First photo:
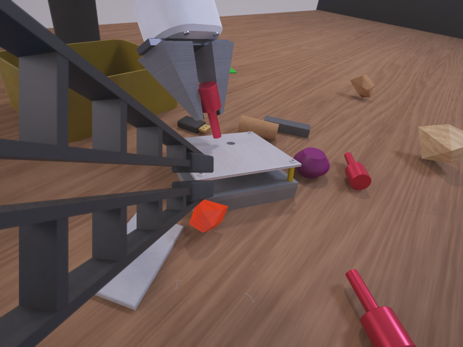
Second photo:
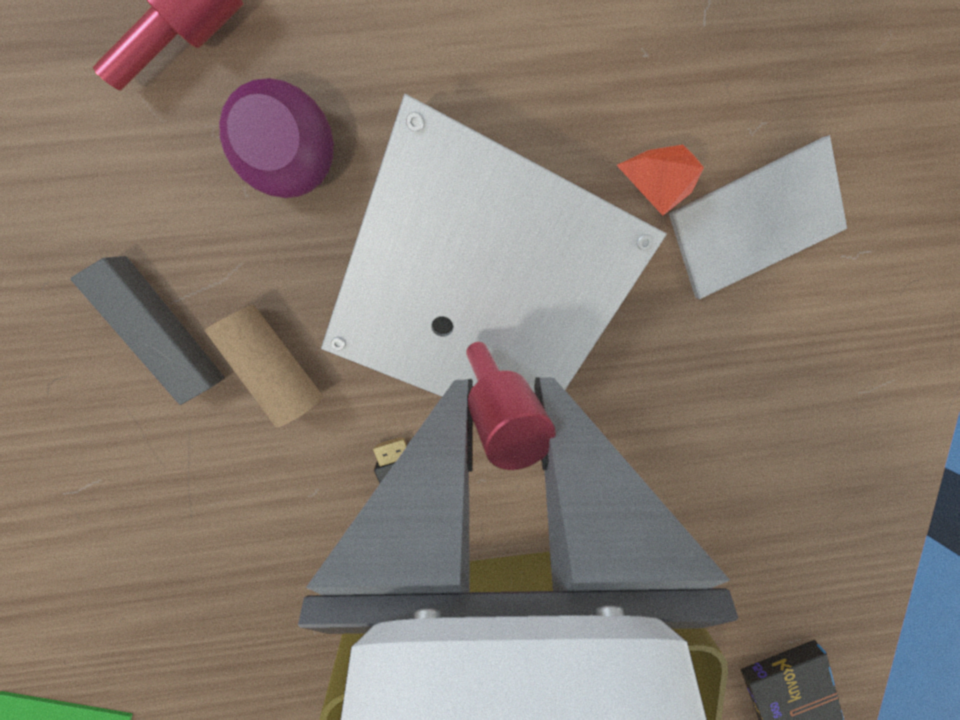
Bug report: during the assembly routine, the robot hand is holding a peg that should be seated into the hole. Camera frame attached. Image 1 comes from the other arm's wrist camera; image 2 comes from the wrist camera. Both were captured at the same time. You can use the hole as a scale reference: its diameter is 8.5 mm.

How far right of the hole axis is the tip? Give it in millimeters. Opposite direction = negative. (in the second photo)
13.6
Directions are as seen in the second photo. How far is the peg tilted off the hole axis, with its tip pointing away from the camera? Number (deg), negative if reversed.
-2.2
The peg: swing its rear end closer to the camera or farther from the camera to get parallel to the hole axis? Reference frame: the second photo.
Closer
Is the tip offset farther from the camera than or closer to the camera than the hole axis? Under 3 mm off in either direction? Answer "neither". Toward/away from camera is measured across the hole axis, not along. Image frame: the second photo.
Farther
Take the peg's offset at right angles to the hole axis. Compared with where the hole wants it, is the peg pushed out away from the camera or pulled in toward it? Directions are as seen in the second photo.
Pushed out
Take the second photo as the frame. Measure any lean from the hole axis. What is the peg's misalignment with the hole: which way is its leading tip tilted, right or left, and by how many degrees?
Left, 15.1 degrees
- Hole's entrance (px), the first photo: (230, 143)
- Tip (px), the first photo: (217, 136)
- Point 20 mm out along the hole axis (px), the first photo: (231, 123)
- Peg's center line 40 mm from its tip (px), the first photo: (208, 96)
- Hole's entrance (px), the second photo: (442, 326)
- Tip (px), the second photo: (476, 351)
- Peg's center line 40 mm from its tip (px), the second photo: (510, 421)
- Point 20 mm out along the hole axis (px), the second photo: (436, 350)
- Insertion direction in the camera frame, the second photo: [0.00, -0.45, 0.89]
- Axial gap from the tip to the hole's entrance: 8.1 mm
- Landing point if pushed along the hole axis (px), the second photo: (477, 342)
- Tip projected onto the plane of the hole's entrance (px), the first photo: (217, 144)
